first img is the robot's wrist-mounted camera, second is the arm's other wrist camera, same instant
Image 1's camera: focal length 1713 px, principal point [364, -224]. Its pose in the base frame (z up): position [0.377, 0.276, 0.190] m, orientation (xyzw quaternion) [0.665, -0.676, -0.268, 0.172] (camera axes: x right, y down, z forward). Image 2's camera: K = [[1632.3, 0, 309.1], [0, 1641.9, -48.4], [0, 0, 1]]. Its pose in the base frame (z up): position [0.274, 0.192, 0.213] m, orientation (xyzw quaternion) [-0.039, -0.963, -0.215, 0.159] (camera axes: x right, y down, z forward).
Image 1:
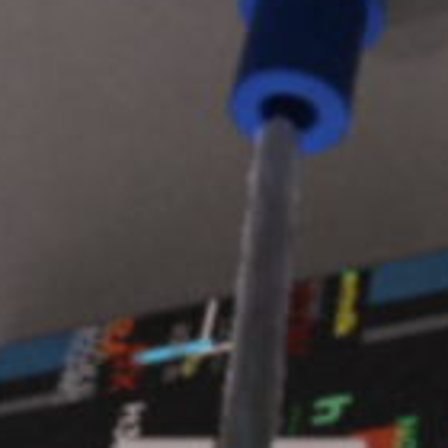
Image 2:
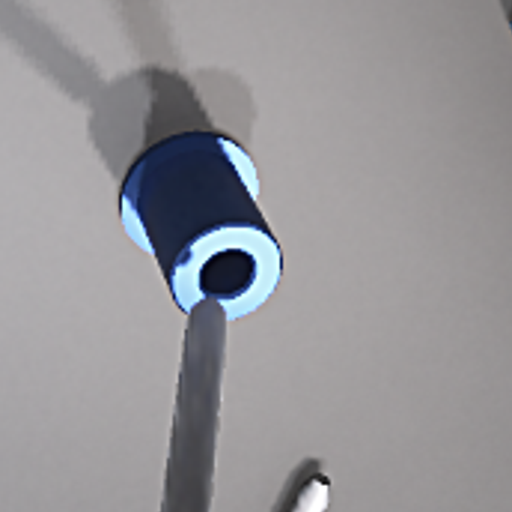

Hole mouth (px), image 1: [288, 115]
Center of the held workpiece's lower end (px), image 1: [279, 127]
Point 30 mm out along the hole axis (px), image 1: [240, 341]
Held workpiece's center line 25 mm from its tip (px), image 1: [266, 256]
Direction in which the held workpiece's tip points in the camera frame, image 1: [0.00, -0.30, 0.95]
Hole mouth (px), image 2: [227, 274]
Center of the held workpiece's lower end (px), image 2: [209, 305]
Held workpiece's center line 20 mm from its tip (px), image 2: [197, 403]
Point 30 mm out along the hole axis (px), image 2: [309, 441]
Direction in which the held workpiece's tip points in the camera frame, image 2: [0.00, -0.30, 0.95]
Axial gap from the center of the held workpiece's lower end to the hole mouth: 5 mm
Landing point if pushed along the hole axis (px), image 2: [197, 280]
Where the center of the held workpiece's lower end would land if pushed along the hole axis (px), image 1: [286, 92]

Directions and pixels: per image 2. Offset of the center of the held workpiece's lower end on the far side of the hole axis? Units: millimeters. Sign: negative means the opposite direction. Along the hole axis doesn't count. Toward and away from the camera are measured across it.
-1

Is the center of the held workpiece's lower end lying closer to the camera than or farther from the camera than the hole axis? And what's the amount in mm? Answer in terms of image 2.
1 mm closer

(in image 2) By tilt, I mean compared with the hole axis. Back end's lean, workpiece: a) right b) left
b

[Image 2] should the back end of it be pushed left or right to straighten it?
right

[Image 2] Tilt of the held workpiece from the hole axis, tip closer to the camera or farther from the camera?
Farther

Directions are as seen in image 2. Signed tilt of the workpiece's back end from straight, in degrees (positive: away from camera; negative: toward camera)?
-14°

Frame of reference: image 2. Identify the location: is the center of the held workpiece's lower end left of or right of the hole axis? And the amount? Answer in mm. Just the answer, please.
3 mm left

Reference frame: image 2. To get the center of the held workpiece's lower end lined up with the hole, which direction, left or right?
Right

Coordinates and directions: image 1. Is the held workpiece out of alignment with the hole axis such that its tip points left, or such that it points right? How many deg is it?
3° left

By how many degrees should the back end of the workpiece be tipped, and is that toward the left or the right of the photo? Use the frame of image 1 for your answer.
3°, toward the left.

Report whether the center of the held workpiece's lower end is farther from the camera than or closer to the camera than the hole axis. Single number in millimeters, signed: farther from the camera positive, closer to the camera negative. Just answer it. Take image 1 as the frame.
-4

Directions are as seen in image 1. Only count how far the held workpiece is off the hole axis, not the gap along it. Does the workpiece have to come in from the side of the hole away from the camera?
No

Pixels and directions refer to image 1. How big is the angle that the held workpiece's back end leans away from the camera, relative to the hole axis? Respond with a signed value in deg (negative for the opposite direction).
-20
